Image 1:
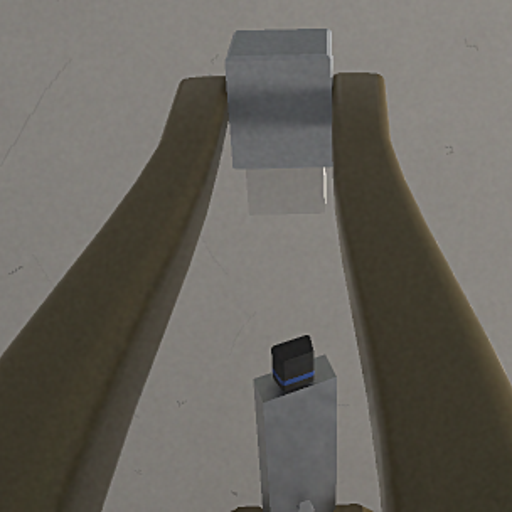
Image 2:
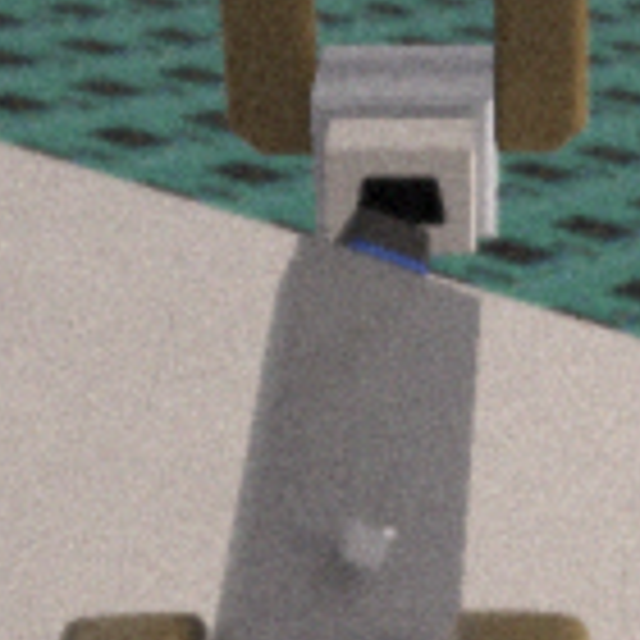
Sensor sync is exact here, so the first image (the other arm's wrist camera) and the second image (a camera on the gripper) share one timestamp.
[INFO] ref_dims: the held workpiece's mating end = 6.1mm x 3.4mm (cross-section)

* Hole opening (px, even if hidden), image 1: (288, 199)
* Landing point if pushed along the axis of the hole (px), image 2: (398, 140)

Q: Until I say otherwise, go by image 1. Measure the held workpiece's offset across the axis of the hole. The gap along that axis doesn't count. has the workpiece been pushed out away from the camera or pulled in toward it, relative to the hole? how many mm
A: pulled in toward the camera, 4.4 mm

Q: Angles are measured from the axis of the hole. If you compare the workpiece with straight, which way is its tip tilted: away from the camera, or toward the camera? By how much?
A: Toward the camera, 12 degrees

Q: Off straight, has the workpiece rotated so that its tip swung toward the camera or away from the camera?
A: Toward the camera
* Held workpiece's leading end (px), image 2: (385, 239)
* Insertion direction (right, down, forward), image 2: [0.00, -0.46, 0.89]
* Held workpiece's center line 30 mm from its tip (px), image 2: (350, 520)
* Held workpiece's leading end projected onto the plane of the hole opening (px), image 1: (286, 216)
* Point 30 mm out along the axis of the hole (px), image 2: (383, 349)
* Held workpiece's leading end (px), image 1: (294, 348)

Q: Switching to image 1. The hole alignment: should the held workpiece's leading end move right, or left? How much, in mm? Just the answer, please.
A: Right, 0.4 mm

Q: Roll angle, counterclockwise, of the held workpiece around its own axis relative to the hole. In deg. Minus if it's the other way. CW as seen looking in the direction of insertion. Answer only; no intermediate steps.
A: -23

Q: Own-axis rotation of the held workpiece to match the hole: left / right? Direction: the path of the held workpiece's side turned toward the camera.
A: Left
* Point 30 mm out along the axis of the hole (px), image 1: (297, 370)

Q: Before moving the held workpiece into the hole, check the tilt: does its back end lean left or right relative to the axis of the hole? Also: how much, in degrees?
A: Left, 1 degree

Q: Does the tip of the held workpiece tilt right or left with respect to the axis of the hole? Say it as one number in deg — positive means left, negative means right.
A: -1
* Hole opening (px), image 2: (400, 201)
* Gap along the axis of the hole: 22.2 mm
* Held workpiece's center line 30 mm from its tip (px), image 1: (298, 470)

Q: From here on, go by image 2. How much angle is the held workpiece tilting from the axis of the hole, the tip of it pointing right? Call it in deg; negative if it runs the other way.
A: 0

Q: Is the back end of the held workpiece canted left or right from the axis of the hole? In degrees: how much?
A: 0 degrees

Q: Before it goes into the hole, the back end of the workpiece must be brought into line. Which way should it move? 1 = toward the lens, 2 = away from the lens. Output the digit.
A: 1

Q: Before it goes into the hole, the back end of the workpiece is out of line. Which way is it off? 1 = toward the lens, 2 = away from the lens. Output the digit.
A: 2
